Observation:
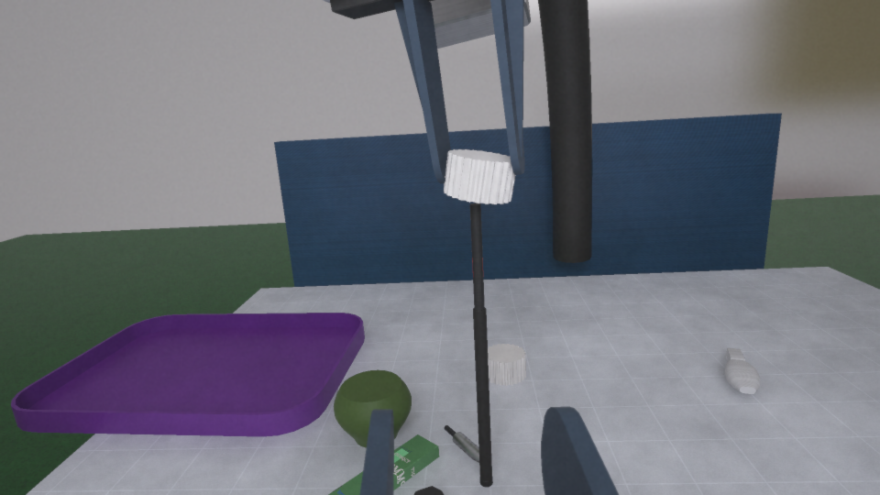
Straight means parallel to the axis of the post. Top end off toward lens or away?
toward

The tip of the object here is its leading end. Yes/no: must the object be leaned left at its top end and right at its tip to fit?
yes

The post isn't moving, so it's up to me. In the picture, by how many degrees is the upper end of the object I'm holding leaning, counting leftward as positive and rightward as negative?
-10°

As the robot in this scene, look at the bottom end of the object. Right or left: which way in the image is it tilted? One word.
left

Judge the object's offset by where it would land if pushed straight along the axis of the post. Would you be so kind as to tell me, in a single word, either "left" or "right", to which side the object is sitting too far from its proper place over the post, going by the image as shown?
right

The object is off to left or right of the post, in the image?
Right

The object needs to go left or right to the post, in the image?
Left
